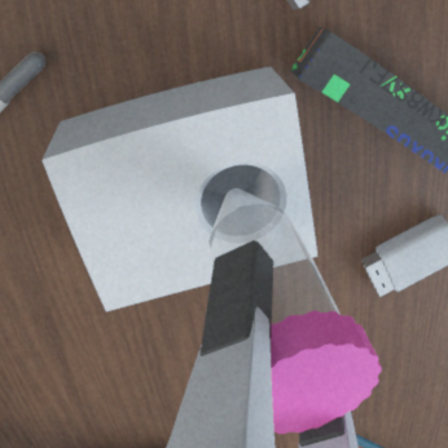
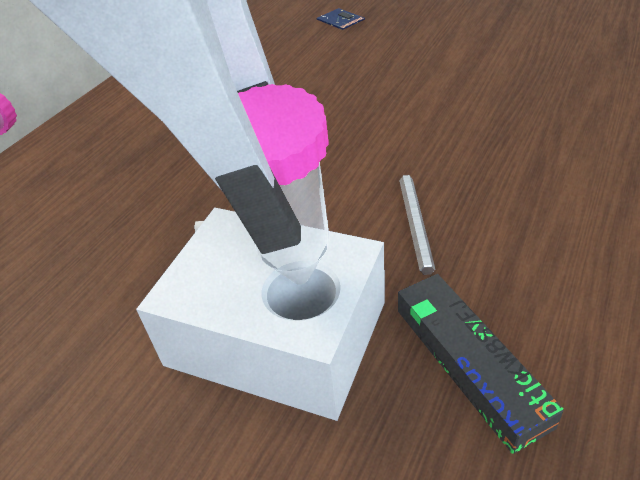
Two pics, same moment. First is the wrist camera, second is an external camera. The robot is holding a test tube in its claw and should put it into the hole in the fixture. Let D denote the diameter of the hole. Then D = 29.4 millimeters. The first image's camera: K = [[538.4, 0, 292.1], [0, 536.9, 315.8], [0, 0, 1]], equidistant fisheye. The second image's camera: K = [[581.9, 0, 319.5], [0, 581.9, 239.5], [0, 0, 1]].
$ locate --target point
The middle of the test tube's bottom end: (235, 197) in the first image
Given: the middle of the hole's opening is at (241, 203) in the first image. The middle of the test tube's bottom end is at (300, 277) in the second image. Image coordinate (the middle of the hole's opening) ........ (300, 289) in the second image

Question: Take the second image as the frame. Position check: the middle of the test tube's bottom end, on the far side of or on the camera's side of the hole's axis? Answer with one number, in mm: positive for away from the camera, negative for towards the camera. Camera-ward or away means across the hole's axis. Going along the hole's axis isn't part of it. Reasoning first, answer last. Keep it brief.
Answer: The second image: tip at (300, 277), hole at (300, 289)
The first image: tip at (235, 197), hole at (241, 203)
Let g be the gap along the axis, d the offset away from the second image's camera, and s the offset to the right in the second image
s ≈ 0.6 mm
In the second image it looks 5.0 mm out along the axis: 0.67 g + 0.74 d = 5.0
In the first image it looks -3.0 mm out along the axis: 0.48 g - 0.8 d - 0.36 s = -3.0
Solving: g = 2.2 mm, d = 4.8 mm
Answer: +4.8
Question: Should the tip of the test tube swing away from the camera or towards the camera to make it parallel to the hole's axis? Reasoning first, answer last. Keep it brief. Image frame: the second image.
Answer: Tip at (300, 277)
50 mm back along its center line: (283, 199)
If it were straight, that would be at (285, 184)
The difference has a component of 12.7 px towards the camera
At about 1.73 px/mm, that's 12.7 / 1.73 = 7.3 mm
Its tail end leans asin(7.3 / 50) = 8° that way, so its tip points away from the camera
Answer: Towards
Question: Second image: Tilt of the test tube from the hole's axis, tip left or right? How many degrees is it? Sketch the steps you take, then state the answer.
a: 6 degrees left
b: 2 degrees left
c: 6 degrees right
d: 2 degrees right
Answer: Tip at (300, 277)
50 mm back along its center line: (283, 199)
If it were straight, that would be at (285, 184)
The difference has a component of 3.9 px left
At about 2.78 px/mm, that's 3.9 / 2.78 = 1.4 mm
Its tail end leans asin(1.4 / 50) = 2° that way, so its tip points right
Answer: d
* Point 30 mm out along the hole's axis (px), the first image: (256, 246)
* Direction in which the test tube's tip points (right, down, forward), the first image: [-0.29, -0.71, 0.64]
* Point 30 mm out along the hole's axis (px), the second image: (292, 237)
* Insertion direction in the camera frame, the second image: [0.09, 0.72, 0.69]
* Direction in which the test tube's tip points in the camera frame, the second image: [0.09, 0.61, 0.79]
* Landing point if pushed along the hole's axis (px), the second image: (300, 280)
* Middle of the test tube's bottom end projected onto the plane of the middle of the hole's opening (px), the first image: (234, 194)
